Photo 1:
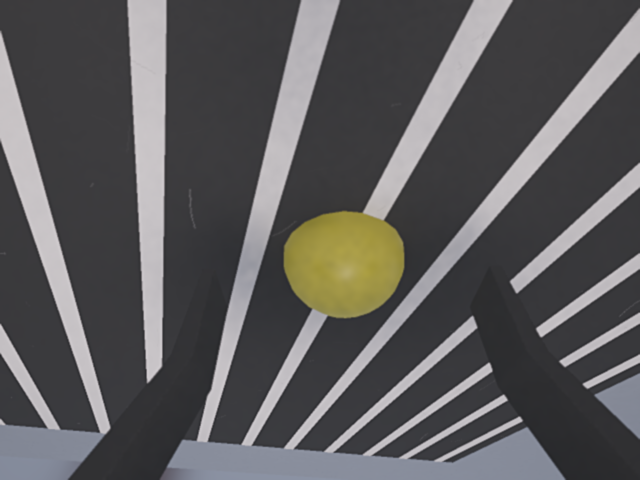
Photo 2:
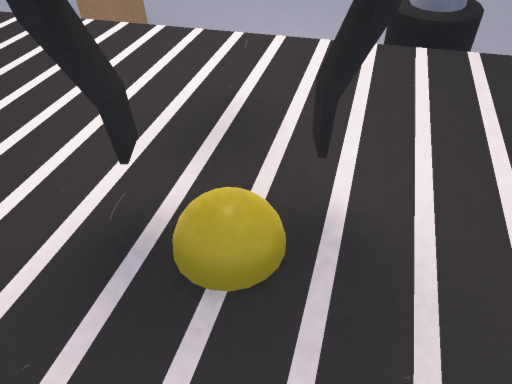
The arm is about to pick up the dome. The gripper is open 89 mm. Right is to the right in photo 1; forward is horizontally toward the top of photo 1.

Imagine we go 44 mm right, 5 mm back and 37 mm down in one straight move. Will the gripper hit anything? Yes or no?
Yes
